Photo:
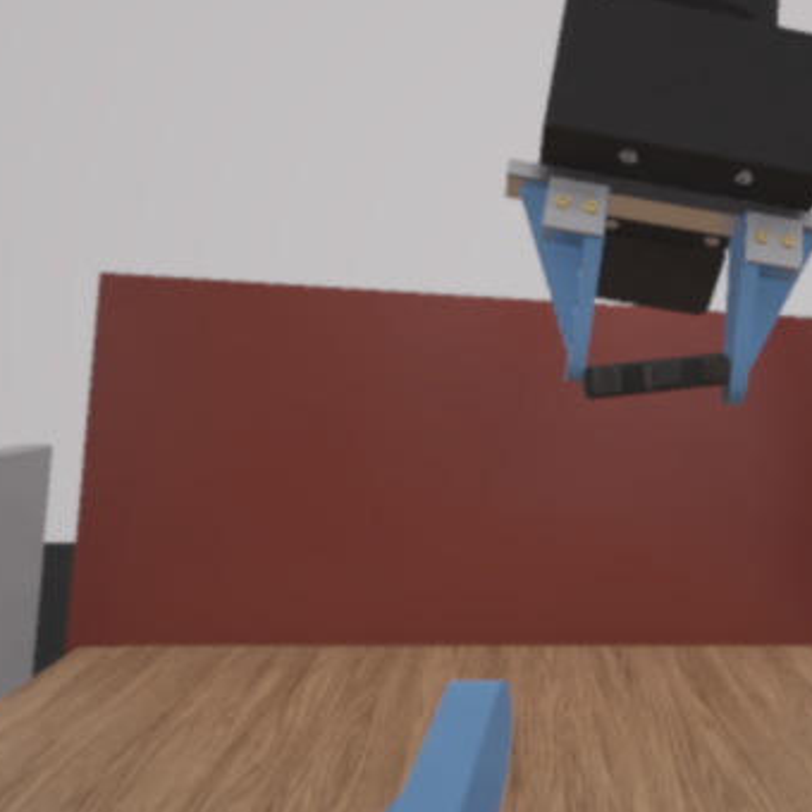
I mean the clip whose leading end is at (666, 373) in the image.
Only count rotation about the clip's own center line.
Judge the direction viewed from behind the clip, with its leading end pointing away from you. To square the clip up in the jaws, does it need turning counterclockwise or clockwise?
Counterclockwise
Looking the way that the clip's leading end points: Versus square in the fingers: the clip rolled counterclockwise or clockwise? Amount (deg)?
Clockwise, 14.5°
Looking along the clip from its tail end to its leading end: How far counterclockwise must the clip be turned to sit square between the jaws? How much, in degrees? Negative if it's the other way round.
14.5
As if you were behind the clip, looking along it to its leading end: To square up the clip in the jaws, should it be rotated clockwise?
No
